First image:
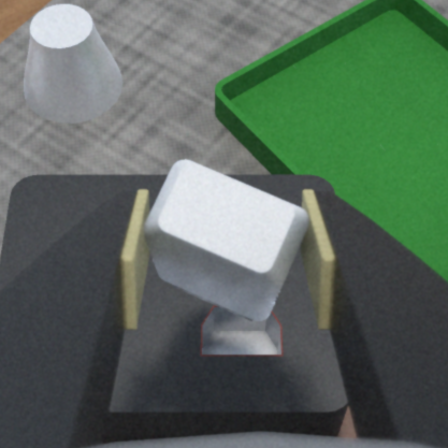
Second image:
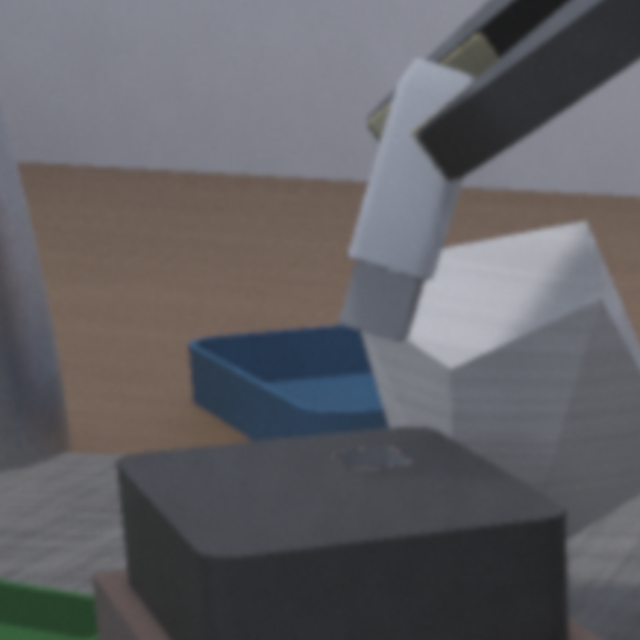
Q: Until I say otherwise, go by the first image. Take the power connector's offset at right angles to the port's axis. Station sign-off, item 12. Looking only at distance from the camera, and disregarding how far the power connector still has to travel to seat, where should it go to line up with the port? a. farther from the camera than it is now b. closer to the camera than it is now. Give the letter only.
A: a
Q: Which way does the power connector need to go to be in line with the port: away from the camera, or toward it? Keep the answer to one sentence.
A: It needs to go away from the camera.
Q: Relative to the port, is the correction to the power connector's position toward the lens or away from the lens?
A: Away from the lens
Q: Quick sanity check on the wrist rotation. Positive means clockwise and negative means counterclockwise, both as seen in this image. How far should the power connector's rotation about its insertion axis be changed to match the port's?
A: -24°
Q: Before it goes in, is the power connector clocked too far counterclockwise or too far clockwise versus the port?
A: clockwise
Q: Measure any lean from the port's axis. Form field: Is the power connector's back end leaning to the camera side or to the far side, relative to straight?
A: The back end leans 20° to the camera side.
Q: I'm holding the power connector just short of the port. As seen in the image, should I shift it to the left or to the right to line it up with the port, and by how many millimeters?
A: To the right, 4.5 mm
